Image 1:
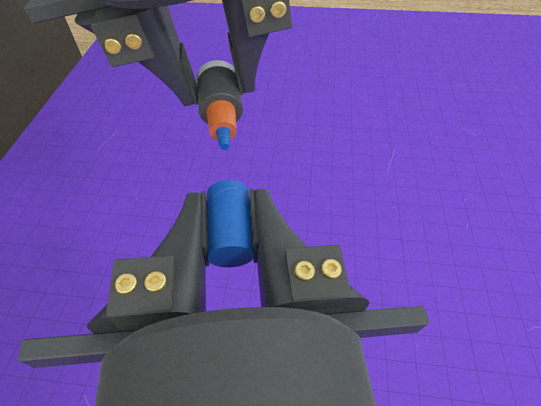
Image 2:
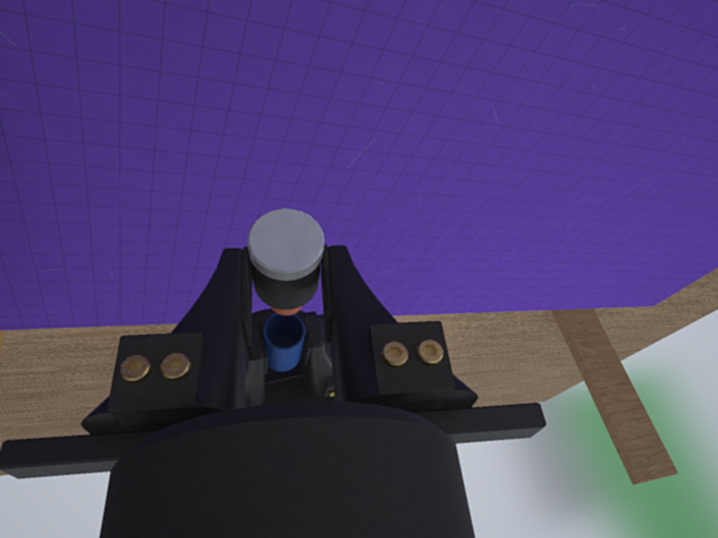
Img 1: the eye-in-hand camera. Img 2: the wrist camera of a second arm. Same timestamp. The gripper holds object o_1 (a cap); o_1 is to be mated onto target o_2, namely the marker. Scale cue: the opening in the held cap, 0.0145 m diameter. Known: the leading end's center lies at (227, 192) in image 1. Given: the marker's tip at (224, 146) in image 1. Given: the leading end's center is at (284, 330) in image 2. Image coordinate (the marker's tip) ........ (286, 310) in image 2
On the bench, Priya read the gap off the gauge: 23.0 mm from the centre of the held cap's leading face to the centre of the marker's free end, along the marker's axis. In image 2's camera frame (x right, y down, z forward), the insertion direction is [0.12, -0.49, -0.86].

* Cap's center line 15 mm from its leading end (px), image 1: (229, 225)
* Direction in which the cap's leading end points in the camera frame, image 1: [-0.10, -0.81, 0.57]
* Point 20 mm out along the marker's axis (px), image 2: (286, 331)
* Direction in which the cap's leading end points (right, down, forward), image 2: [0.16, -0.48, -0.86]
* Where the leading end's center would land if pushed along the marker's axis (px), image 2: (284, 305)
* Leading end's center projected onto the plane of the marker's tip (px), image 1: (223, 149)
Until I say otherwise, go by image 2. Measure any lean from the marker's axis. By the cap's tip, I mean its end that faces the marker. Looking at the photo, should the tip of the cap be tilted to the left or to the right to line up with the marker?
To the left.
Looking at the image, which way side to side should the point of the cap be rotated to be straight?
Left
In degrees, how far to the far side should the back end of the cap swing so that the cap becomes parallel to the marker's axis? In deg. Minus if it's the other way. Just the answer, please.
-1
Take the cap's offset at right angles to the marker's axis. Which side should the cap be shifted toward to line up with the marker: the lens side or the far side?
the lens side
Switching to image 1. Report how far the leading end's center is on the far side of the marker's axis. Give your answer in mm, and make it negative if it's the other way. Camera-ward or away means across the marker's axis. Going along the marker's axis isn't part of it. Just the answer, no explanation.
1.7
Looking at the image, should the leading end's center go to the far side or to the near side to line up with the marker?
Near side
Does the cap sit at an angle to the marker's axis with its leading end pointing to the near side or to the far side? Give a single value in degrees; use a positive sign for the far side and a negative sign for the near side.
-1
